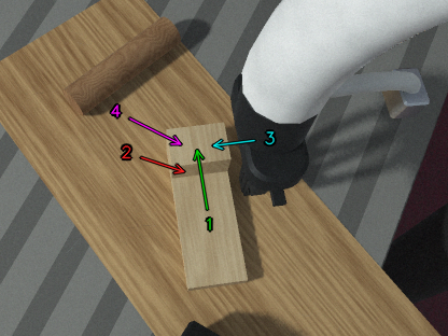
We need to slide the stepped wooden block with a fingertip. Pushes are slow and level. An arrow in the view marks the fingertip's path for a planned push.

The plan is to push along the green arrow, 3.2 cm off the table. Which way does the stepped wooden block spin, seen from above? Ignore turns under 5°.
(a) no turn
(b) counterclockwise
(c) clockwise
a
